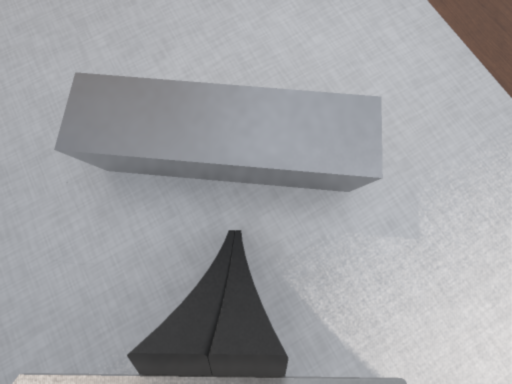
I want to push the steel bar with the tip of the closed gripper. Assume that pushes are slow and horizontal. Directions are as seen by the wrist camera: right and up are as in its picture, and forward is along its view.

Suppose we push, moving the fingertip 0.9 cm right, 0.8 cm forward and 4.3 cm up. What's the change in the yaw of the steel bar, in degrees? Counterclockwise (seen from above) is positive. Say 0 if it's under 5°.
16

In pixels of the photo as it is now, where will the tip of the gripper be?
(254, 148)

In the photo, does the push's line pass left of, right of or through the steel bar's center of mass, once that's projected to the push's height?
Right of it
